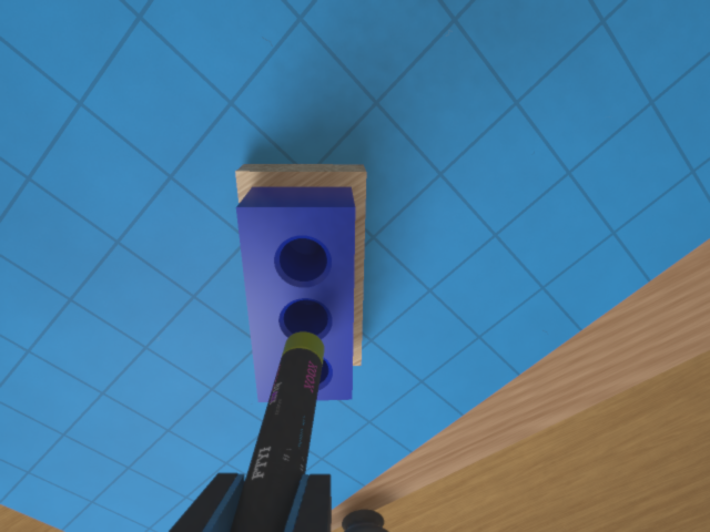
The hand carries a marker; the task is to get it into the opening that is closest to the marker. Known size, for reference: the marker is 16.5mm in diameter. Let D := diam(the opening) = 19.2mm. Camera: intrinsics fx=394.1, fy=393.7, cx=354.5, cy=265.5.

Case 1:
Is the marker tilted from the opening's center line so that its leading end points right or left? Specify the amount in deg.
right, 5°
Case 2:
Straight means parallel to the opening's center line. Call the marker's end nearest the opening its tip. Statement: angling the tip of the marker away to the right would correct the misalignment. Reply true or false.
false
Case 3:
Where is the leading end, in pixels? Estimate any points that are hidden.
(305, 346)
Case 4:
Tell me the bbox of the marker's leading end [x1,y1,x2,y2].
[287, 332, 322, 359]
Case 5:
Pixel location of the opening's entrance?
(305, 321)
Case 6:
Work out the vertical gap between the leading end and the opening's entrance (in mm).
8.5 mm
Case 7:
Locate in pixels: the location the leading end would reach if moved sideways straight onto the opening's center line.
(304, 332)
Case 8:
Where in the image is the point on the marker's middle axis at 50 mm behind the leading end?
(281, 453)
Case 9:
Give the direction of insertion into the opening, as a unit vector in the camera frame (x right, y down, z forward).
[-0.05, -0.42, 0.91]
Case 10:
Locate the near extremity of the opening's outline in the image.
(307, 302)
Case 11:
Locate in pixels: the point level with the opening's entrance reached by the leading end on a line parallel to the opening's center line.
(306, 334)
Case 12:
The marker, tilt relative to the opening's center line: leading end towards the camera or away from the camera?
towards
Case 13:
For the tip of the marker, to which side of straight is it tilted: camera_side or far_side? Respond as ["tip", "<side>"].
["tip", "camera_side"]
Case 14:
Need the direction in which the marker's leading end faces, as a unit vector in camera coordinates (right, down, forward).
[0.03, -0.47, 0.88]
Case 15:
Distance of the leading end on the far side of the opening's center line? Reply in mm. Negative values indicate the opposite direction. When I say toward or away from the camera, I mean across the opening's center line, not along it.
6.6
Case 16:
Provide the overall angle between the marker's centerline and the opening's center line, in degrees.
6°
